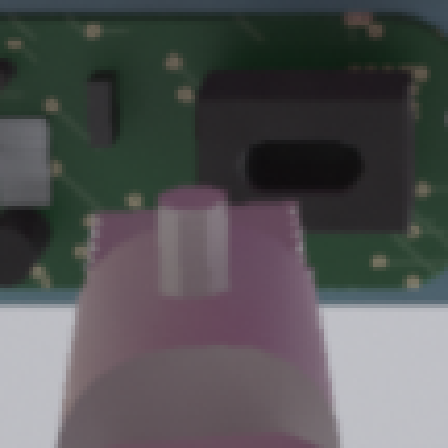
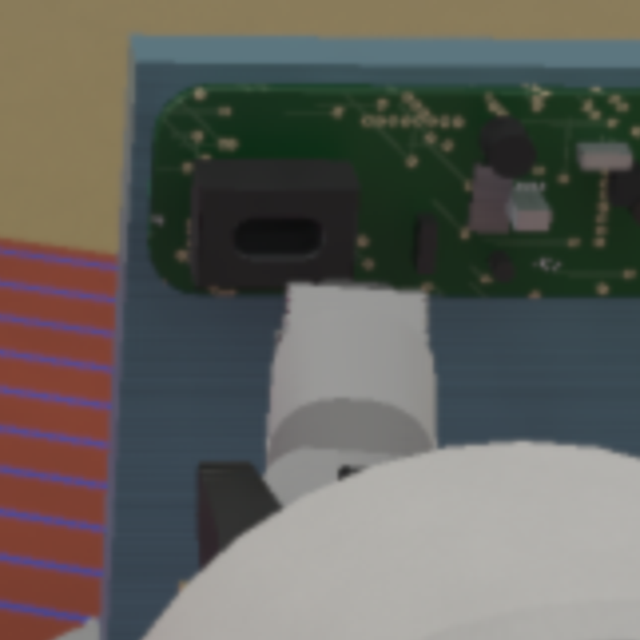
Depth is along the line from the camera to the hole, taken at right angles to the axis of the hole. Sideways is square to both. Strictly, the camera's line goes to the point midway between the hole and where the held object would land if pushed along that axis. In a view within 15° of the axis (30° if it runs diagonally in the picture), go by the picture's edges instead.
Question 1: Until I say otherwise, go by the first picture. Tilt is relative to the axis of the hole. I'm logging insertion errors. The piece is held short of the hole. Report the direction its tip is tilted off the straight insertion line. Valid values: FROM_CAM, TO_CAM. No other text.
FROM_CAM

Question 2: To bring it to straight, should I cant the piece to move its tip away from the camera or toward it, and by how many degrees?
Tip toward the camera, 4°

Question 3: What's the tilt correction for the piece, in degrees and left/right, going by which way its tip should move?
8° right

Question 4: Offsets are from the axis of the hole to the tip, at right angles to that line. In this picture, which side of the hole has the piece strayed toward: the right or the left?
It has strayed toward the left.
